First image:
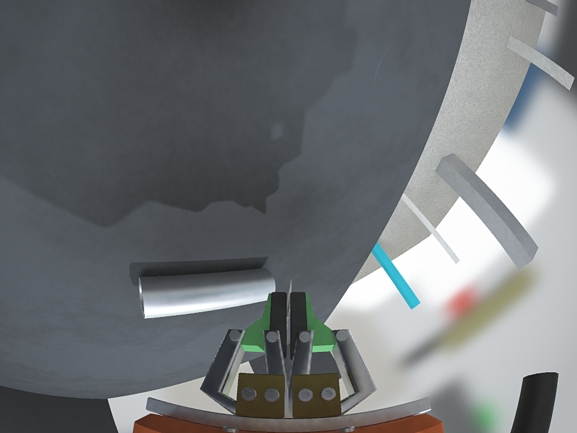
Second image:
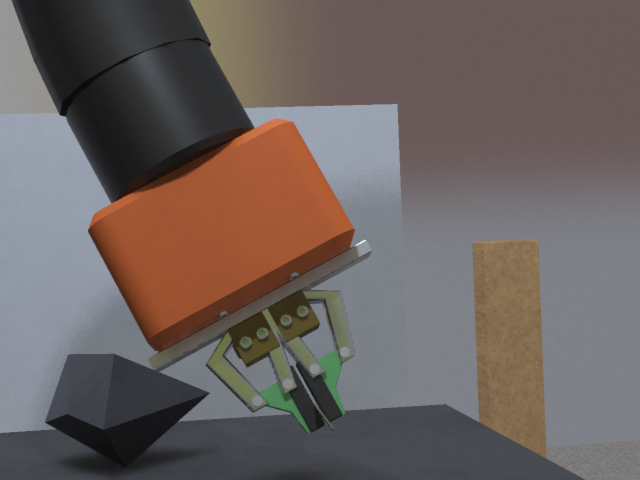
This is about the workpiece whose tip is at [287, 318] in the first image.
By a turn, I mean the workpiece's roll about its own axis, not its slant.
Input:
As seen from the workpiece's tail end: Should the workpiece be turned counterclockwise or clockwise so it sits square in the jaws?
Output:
Counterclockwise

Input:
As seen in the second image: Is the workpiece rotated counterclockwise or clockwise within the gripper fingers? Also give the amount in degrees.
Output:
Counterclockwise, 8 deg

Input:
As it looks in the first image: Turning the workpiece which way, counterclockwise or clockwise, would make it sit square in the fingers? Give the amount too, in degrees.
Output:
Counterclockwise, 8 deg

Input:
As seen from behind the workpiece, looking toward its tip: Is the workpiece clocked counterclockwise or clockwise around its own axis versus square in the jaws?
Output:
Clockwise

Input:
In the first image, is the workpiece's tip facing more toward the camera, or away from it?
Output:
Away
